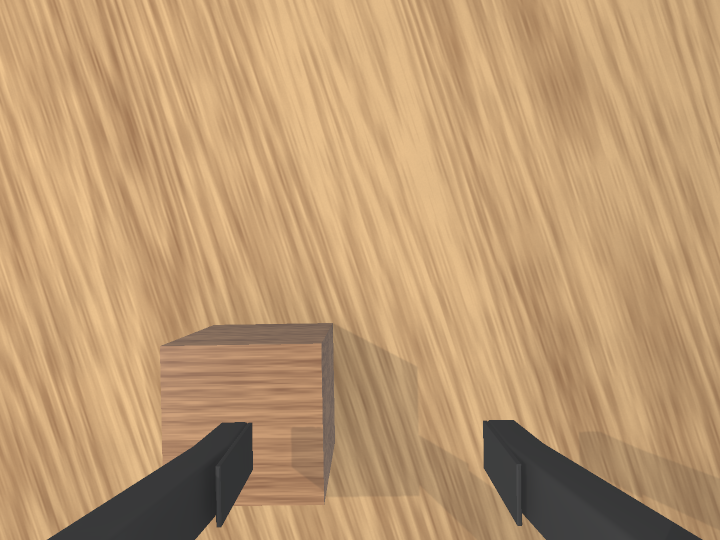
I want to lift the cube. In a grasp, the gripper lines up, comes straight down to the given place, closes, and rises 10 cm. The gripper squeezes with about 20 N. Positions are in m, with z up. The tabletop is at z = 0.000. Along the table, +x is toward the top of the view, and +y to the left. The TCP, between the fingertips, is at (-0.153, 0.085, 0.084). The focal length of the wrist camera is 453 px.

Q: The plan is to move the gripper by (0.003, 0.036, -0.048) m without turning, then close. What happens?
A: A finger hits the cube on the way in.

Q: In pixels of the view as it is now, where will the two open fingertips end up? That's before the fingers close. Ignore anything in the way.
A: (194, 392) and (364, 391)
